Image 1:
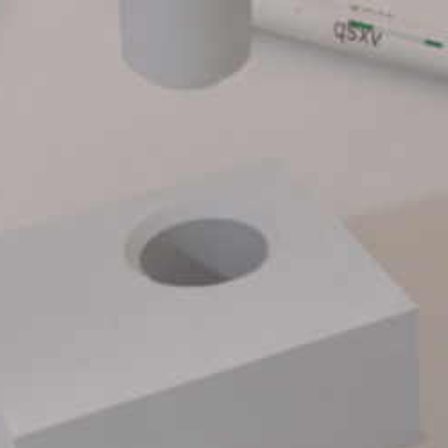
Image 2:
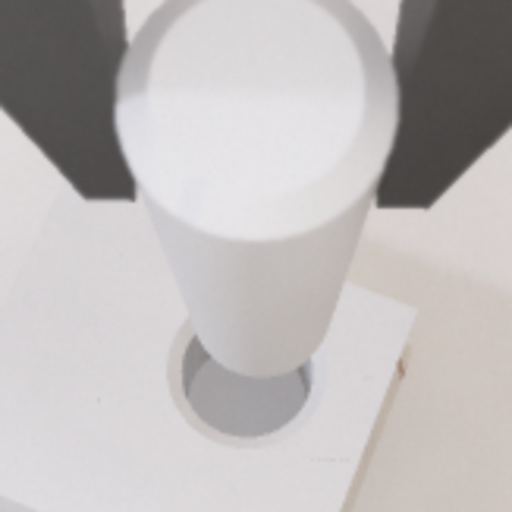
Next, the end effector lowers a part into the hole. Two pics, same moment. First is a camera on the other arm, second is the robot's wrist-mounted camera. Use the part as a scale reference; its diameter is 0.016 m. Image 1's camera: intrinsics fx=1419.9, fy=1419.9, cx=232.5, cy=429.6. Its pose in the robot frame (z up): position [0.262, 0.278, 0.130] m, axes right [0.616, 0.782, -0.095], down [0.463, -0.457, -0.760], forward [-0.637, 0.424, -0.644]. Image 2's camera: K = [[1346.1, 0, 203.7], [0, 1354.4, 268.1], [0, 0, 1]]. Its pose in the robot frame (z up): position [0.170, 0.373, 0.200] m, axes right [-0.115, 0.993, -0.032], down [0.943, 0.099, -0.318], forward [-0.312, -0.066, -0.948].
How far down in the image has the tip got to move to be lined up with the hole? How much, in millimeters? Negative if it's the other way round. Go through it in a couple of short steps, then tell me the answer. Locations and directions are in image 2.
Tip at (261, 309), hole at (247, 368)
Gap along the axis ≈ 25.2 mm
Pushed straight in, it lands at (259, 364)
Its miss has a component of 4.2 px up in the image
Scale that way ≈ 7.33 px/mm
Offset = 4.2 / 7.33 = 0.6 mm
Answer: 0.6
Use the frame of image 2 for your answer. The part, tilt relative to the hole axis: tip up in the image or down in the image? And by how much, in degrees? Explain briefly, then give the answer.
Tip at (261, 309)
50 mm back along its center line: (259, 217)
If it were straight, that would be at (266, 128)
The difference has a component of 85.4 px down in the image
At about 11.69 px/mm, that's 85.4 / 11.69 = 7.3 mm
Its tail end leans asin(7.3 / 50) = 8° that way, so its tip points up in the image
Answer: Up, 8 deg
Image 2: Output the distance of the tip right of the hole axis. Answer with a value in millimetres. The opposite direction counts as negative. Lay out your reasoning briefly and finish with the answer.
Tip at (261, 309), hole at (247, 368)
Gap along the axis ≈ 25.2 mm
Pushed straight in, it lands at (259, 364)
Its miss has a component of 12.9 px right
Scale that way ≈ 7.51 px/mm
Offset = 12.9 / 7.51 = 1.7 mm
Answer: 1.7
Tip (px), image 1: (187, 63)
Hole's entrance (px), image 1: (202, 241)
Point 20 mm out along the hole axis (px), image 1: (185, 107)
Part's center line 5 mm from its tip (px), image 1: (185, 27)
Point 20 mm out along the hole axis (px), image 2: (246, 327)
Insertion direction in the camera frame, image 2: [0.03, 0.32, 0.95]
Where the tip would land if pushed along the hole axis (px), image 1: (208, 234)
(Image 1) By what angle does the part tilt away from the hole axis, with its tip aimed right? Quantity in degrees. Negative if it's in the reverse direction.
-5
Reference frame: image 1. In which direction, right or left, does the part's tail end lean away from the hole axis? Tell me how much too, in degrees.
Right, 5 deg
